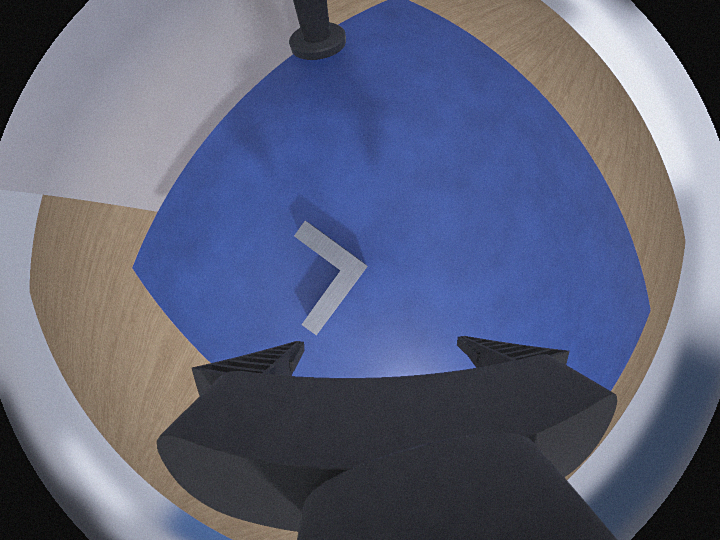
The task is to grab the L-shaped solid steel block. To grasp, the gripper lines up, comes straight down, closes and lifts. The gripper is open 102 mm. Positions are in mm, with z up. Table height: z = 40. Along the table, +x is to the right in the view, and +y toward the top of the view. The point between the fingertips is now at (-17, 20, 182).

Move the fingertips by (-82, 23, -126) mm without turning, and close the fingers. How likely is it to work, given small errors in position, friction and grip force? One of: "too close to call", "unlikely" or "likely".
unlikely

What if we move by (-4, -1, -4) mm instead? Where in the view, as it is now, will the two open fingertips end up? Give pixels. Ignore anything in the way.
(299, 344) and (448, 340)

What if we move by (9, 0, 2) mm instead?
(317, 347) and (469, 340)

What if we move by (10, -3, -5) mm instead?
(320, 347) and (465, 341)

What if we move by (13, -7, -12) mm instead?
(326, 349) and (465, 342)

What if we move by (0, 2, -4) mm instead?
(305, 341) and (454, 336)

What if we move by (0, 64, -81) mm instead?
(320, 248) and (427, 247)

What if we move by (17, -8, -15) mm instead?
(333, 348) and (468, 341)

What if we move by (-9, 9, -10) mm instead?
(293, 327) and (441, 324)
